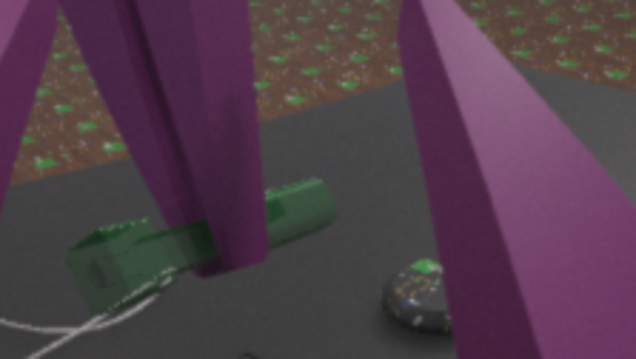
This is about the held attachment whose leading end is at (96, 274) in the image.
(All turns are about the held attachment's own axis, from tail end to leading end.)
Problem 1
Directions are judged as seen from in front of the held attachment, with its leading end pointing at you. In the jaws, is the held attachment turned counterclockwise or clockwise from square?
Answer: Counterclockwise
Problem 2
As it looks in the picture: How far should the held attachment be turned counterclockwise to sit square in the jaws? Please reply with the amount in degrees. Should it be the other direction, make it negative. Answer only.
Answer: -11
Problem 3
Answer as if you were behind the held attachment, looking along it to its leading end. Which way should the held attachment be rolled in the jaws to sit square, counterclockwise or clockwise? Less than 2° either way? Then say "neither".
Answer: Counterclockwise
